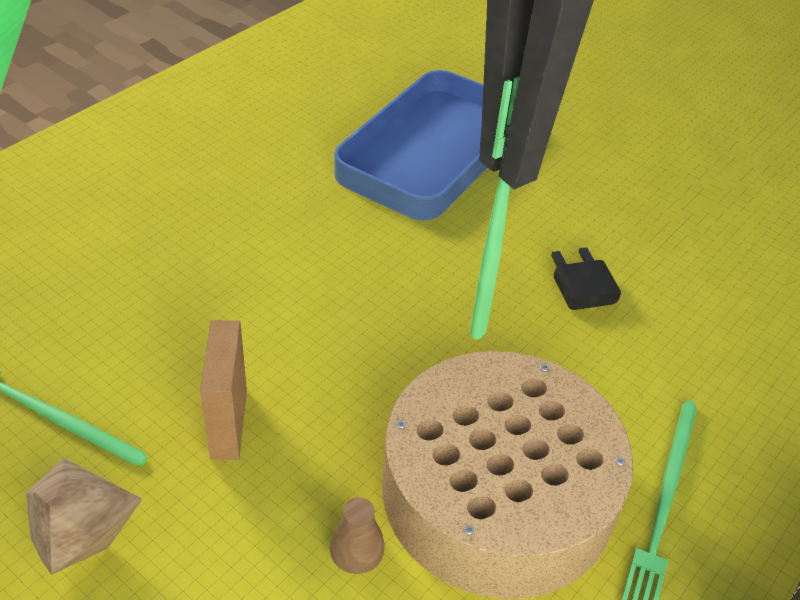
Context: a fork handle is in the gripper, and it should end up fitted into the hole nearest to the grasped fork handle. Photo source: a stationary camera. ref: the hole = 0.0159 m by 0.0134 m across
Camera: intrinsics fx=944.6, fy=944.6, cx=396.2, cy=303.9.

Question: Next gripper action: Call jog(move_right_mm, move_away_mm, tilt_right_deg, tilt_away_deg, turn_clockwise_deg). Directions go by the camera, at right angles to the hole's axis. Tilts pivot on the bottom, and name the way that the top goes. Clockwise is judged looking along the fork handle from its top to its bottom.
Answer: jog(1.4, -1.0, 0, 0, 7)
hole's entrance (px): (465, 415)
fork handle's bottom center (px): (477, 336)
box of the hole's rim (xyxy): [452, 405, 479, 425]
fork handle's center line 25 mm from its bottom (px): (482, 303)
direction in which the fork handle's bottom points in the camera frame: [-0.06, 0.69, 0.72]
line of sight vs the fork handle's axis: 42.5°
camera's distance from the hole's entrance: 55.2 cm
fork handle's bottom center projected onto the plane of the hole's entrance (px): (463, 413)
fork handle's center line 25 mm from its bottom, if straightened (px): (482, 303)
